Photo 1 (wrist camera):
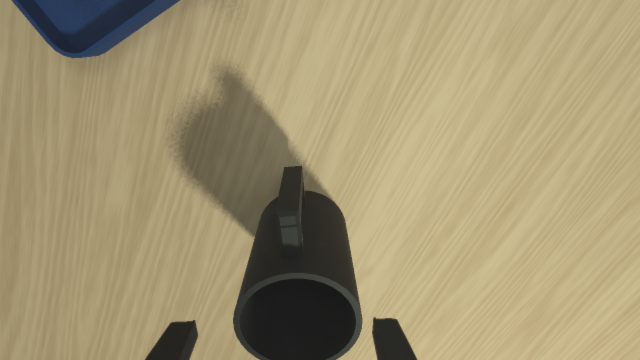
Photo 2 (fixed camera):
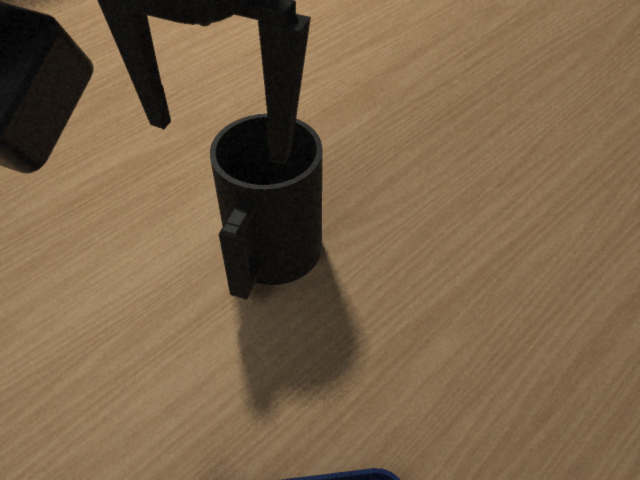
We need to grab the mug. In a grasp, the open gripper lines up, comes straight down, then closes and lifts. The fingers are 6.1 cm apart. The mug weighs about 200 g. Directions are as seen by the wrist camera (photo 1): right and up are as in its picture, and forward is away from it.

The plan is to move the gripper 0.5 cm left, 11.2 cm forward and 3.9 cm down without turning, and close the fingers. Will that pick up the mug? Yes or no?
No

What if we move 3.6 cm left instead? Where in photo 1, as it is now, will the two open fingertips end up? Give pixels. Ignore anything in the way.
[91, 327] and [268, 324]

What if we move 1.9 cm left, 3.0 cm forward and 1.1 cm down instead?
[179, 322] and [319, 320]

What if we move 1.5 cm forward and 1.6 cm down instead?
[210, 351] and [365, 348]

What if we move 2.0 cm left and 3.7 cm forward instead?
[182, 292] and [316, 290]
